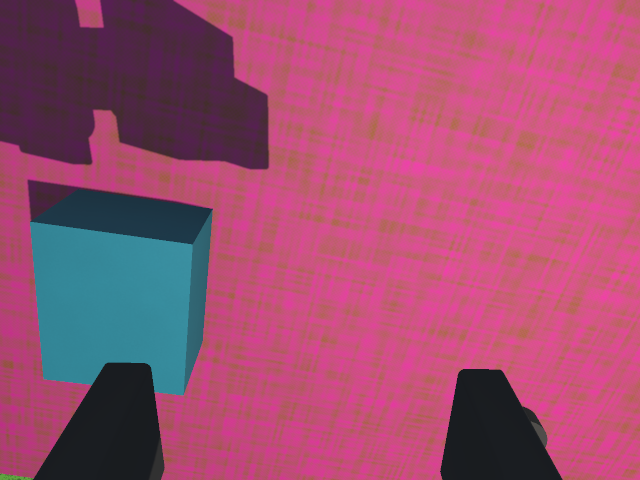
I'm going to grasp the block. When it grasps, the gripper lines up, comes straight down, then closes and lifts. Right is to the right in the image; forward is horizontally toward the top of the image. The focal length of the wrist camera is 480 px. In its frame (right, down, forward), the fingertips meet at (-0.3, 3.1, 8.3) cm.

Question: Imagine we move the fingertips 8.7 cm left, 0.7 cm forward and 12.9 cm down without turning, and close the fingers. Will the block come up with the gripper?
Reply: No

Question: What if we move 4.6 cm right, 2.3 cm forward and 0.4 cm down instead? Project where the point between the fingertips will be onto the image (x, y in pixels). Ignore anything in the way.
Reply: (586, 294)

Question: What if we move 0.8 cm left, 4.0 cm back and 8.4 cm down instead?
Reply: (288, 333)

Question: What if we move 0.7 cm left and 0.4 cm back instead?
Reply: (265, 438)

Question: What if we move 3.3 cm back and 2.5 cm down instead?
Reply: (308, 447)

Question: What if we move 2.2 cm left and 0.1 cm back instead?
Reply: (177, 426)

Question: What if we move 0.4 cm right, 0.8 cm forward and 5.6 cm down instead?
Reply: (321, 245)

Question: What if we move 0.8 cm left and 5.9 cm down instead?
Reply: (281, 266)
